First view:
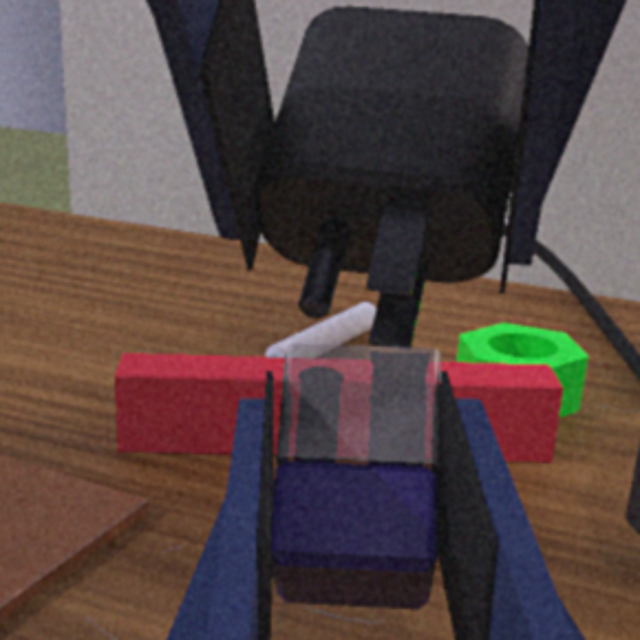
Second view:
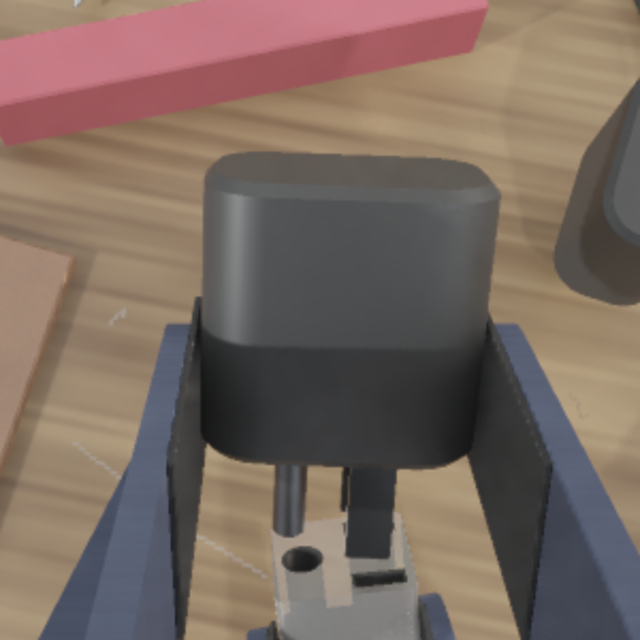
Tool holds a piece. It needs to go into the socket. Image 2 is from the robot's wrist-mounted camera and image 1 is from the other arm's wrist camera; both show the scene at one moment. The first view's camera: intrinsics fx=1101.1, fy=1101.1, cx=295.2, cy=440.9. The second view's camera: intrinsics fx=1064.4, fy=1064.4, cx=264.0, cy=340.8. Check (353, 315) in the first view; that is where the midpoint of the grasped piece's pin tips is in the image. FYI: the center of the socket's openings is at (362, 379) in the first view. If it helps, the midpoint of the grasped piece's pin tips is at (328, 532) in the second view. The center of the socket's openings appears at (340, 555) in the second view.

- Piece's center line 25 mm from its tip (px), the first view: (385, 187)
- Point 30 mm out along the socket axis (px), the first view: (371, 208)
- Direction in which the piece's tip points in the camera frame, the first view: [-0.22, 0.84, -0.50]
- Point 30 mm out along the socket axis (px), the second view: (323, 384)
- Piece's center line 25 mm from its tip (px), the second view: (338, 374)
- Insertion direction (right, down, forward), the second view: [0.11, 0.89, 0.45]
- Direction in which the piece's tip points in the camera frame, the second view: [-0.03, 0.93, 0.36]
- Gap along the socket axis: 7.8 mm
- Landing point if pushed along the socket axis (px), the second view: (332, 574)
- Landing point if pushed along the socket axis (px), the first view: (350, 363)

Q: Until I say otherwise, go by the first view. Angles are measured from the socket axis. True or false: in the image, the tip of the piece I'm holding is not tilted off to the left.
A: False

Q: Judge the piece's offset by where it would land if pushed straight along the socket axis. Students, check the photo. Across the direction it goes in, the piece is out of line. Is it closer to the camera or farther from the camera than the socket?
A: Closer

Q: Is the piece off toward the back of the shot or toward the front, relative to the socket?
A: Toward the front

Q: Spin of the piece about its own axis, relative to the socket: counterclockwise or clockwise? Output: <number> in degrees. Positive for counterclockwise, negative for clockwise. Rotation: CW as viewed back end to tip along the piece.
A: -3

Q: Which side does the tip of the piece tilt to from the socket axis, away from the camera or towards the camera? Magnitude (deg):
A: 5 deg towards

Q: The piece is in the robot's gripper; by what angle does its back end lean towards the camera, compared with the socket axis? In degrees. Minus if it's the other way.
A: -5

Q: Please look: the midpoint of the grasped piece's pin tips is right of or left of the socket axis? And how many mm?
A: 1.7 mm left

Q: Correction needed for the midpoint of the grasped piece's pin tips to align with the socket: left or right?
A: Right
